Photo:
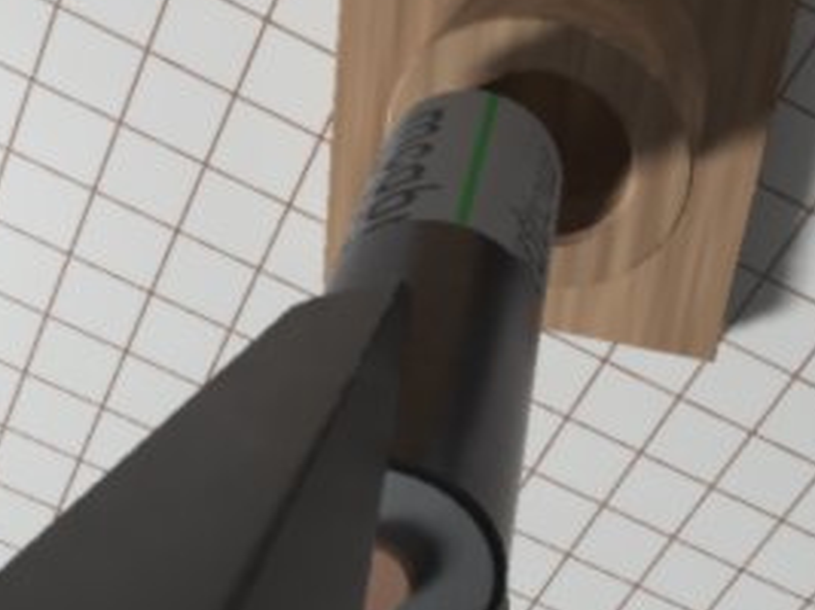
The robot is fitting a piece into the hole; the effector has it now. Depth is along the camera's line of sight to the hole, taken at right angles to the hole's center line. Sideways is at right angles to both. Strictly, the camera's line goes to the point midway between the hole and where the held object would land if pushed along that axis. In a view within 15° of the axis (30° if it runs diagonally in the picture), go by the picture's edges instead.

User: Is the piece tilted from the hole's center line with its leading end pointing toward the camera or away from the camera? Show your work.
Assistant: If it were straight, the piece would be seen about 32° from end-on
It's seen about 26° from end-on
Its back end leans 32 - 26 = 6° toward the camera, so its leading end points away from the camera
Final answer: Away
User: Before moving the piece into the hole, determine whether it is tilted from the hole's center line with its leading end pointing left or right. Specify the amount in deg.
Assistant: 4° left
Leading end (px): x=471, y=172
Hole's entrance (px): x=538, y=161
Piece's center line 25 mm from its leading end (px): x=444, y=275
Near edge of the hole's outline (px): x=570, y=84
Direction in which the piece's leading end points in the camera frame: [-0.03, -0.45, 0.89]
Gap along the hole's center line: 5.0 mm
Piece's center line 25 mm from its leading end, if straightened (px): x=419, y=288
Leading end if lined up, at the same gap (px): x=530, y=181
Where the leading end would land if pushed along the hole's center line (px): x=480, y=152
